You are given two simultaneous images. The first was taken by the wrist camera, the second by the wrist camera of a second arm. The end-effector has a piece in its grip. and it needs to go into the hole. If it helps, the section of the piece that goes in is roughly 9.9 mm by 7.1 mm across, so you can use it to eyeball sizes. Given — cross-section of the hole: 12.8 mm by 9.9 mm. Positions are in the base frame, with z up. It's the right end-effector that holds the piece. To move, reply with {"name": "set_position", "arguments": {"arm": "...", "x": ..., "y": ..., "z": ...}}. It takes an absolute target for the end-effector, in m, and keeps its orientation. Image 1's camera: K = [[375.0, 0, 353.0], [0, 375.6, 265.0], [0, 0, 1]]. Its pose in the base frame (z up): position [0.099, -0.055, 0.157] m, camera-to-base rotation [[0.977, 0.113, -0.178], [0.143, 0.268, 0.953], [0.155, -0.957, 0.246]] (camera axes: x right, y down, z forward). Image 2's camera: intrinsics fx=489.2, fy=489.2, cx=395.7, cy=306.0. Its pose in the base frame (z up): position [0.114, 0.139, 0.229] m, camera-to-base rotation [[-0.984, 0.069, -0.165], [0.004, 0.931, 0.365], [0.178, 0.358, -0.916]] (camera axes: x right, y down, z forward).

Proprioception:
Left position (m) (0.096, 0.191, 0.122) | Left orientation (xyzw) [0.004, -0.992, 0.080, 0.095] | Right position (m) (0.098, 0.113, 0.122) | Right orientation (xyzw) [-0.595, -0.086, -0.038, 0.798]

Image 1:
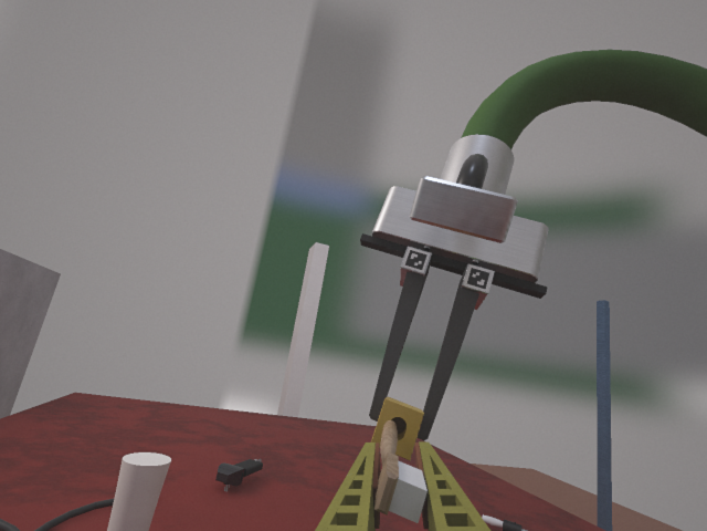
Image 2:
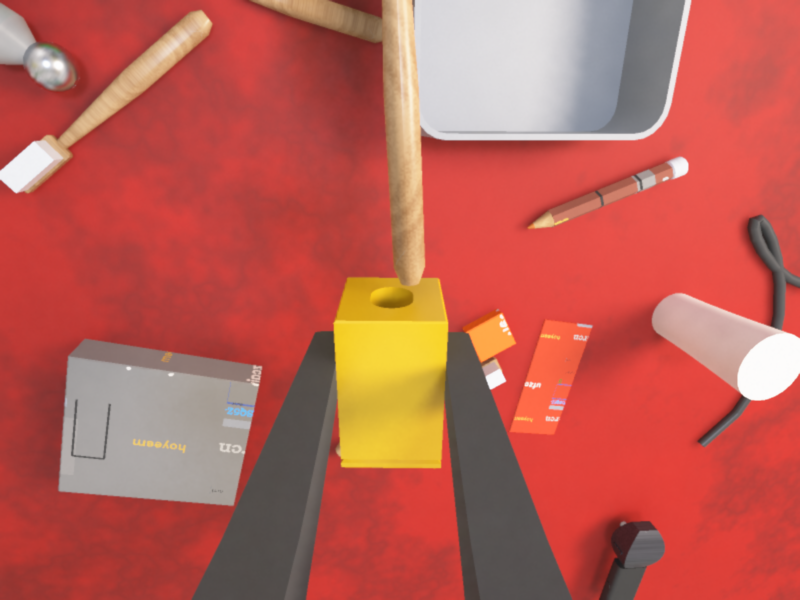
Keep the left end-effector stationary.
{"name": "set_position", "arguments": {"arm": "left", "x": 0.096, "y": 0.191, "z": 0.122}}

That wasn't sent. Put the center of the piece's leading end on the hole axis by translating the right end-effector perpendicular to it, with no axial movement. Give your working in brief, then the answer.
Now at (0.098, 0.113, 0.122)
Move by (0.004, 0.000, 0.000)
x: 0.098 + 0.004 = 0.102
y: 0.113 + 0.000 = 0.113
z: 0.122 + 0.000 = 0.122
Answer: {"name": "set_position", "arguments": {"arm": "right", "x": 0.102, "y": 0.113, "z": 0.122}}
